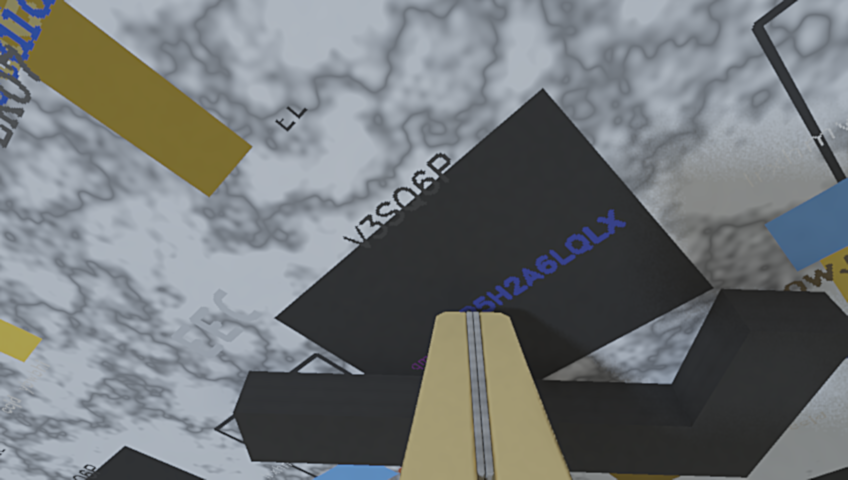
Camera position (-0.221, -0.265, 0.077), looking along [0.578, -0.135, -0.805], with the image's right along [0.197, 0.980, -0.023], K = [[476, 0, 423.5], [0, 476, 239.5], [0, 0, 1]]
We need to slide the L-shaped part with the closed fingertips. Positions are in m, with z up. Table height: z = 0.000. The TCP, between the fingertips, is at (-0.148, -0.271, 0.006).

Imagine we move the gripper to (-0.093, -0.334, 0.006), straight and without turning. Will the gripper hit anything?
Yes

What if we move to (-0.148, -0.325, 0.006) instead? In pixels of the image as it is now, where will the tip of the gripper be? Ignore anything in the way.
(236, 346)
